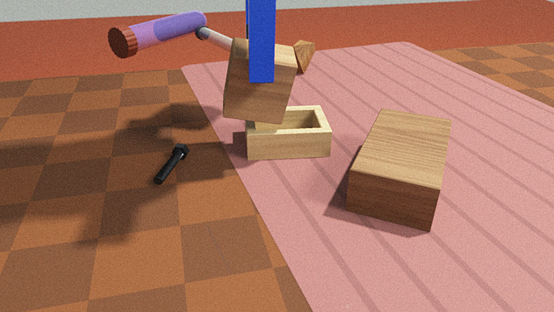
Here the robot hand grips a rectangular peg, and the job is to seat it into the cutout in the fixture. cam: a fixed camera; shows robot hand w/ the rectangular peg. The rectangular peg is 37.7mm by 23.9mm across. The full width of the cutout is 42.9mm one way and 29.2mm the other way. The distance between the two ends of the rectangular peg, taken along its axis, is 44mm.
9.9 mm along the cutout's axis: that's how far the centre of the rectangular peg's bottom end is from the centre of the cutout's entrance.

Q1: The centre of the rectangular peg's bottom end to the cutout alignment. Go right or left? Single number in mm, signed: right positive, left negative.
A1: 23.0
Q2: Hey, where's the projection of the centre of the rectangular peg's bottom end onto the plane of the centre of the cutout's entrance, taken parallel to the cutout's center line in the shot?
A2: (251, 124)
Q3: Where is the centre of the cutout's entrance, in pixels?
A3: (286, 118)
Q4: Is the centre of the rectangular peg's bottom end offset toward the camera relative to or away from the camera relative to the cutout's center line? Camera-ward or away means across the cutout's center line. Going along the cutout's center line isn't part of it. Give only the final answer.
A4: toward
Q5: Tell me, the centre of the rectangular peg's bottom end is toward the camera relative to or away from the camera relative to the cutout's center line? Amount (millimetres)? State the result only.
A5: toward, 8.9 mm
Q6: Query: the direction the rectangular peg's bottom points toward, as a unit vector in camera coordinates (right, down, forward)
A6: [-0.22, 0.74, 0.64]
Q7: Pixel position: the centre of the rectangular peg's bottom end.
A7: (251, 111)
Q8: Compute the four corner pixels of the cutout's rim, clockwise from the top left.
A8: (253, 111), (313, 108), (321, 127), (256, 130)
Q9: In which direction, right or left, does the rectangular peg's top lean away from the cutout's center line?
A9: right
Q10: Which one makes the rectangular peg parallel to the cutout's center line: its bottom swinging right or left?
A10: right
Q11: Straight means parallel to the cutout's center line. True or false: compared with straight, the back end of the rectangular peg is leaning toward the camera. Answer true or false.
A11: true
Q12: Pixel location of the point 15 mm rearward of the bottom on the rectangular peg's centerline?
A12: (255, 91)
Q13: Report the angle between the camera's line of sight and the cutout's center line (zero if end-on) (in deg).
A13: 64°
